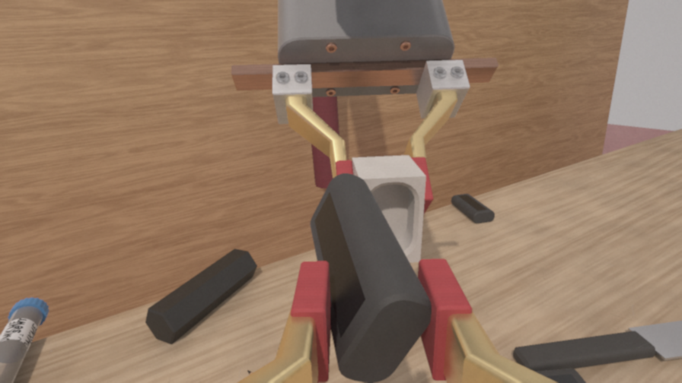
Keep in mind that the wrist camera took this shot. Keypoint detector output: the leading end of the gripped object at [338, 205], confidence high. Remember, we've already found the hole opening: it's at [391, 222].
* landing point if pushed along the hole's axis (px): [338, 204]
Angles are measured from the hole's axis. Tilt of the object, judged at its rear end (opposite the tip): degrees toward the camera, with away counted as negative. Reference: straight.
-6°
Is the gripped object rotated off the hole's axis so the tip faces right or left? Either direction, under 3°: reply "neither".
left
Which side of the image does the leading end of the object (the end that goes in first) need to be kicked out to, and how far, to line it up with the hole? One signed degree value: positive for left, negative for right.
-4°
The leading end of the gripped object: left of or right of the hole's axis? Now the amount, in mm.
16 mm left
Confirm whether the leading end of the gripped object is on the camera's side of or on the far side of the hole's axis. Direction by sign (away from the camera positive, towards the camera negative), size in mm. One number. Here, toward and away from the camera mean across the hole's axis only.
-13
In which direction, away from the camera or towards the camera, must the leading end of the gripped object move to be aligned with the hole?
away
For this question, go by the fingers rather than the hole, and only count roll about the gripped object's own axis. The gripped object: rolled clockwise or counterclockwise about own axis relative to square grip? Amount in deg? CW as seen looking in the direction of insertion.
28° clockwise
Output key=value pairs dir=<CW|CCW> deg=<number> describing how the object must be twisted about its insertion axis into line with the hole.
dir=CCW deg=27
